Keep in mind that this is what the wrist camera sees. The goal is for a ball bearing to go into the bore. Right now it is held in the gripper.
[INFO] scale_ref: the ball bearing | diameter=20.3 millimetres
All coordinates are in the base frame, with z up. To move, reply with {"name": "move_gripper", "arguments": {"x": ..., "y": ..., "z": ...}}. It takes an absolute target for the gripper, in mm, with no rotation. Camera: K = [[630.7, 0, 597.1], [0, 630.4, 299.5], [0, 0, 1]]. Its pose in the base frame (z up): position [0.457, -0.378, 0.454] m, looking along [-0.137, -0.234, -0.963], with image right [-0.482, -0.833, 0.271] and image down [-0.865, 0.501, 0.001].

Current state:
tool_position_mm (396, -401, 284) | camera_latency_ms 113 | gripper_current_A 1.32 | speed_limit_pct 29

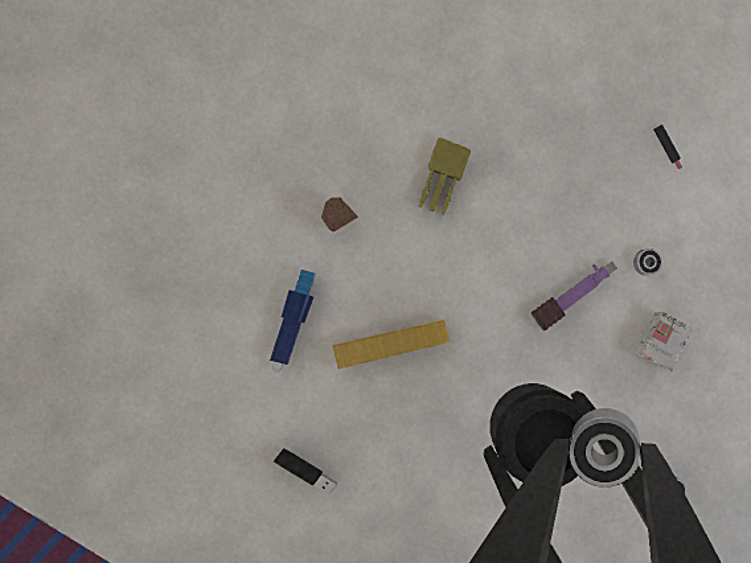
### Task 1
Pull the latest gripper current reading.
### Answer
1.32 A
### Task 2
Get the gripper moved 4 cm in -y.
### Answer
{"name": "move_gripper", "arguments": {"x": 396, "y": -441, "z": 284}}
